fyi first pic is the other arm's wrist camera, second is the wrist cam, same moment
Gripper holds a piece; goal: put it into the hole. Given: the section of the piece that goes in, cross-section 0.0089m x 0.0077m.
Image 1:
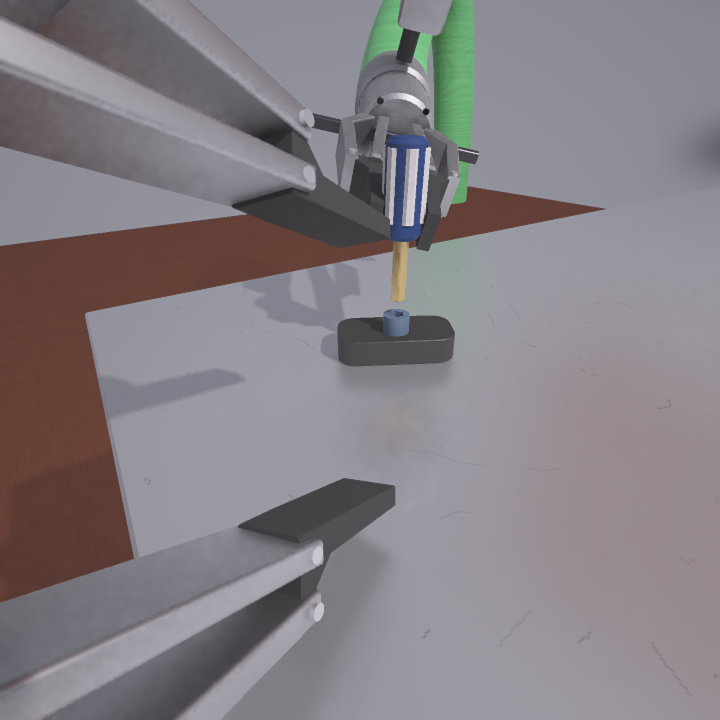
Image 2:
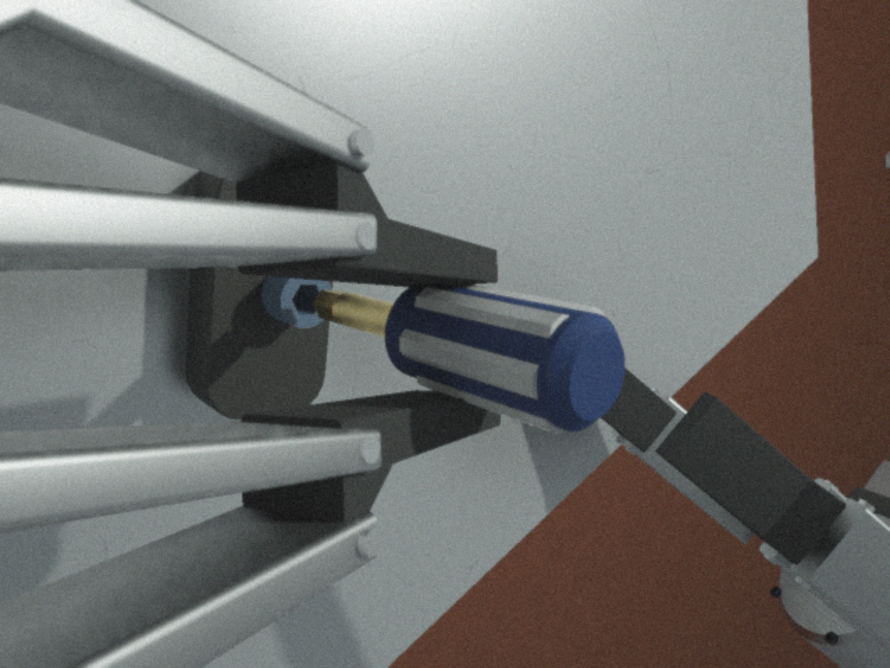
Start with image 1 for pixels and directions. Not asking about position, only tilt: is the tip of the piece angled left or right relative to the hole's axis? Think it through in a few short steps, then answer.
Tip at (397, 299)
50 mm back along its center line: (402, 218)
If it were straight, that would be at (399, 217)
The difference has a component of 2.9 px right
At about 1.77 px/mm, that's 2.9 / 1.77 = 1.6 mm
Its back end leans asin(1.6 / 50) = 2° that way, so its tip points left
Answer: Left
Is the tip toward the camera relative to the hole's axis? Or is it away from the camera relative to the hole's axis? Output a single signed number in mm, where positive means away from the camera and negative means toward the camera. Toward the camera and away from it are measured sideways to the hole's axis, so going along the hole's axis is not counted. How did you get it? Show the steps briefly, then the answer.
Image 1: tip at (397, 299), hole at (396, 314)
Image 2: tip at (326, 303), hole at (307, 299)
Let g be the gap along the axis, d the offset away from image 1's camera, and s the offset to the right in image 1
s ≈ 0.6 mm
In image 1 it looks 8.8 mm out along the axis: 0.92 g + 0.4 d = 8.8
In image 2 it looks 5.1 mm out along the axis: 0.51 g - 0.85 d - 0.14 s = 5.1
Solving: g = 9.7 mm, d = -0.3 mm
Answer: -0.3
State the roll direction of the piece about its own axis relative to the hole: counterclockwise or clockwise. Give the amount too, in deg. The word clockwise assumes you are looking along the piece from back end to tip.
0 degrees
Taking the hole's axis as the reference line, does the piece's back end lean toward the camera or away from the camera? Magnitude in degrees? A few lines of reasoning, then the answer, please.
If it were straight, the piece would be seen about 68° from end-on
It's seen about 67° from end-on
Its back end leans 68 - 67 = 1° toward the camera, so its tip points away from the camera
Answer: 1 degree toward
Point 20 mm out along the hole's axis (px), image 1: (397, 284)
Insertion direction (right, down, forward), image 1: [0.02, 0.87, 0.49]
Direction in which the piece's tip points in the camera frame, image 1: [-0.01, 0.86, 0.52]
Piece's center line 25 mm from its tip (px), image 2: (380, 318)
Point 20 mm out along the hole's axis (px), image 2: (344, 312)
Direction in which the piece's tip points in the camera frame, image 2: [-0.66, -0.18, 0.73]
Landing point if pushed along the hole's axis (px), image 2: (308, 297)
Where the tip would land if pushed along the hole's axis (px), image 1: (397, 314)
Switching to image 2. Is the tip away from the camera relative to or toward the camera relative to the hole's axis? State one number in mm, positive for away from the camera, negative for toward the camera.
0.1
